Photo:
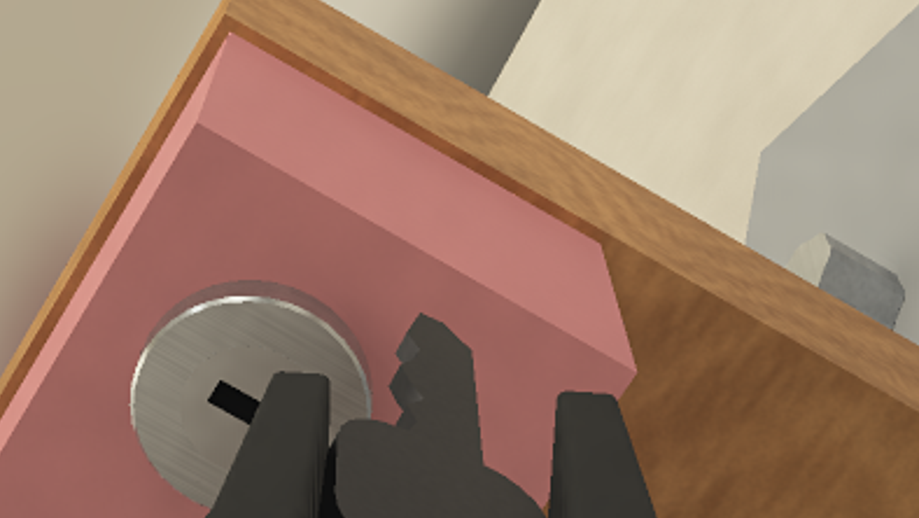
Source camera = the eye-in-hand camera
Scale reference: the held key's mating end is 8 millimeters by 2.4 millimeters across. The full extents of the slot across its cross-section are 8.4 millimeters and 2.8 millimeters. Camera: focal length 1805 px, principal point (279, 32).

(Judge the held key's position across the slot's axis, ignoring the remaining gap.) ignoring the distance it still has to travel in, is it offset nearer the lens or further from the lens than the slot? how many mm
nearer the lens, 14.7 mm
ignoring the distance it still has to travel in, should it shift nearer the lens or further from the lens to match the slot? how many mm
further from the lens, 14.7 mm
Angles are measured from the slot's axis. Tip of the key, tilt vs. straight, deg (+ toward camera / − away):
4°
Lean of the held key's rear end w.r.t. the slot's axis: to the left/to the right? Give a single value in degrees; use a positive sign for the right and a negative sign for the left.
+1
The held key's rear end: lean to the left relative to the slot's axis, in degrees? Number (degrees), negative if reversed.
-1
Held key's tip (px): (426, 328)
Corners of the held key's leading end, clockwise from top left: (420, 312), (443, 322), (431, 343), (408, 333)
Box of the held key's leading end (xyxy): [408, 312, 443, 343]
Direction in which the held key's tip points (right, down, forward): [0.05, -0.32, 0.95]
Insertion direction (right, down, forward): [0.07, -0.25, 0.97]
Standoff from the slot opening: 9.4 mm
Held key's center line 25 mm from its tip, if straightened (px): (429, 458)
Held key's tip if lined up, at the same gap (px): (241, 455)
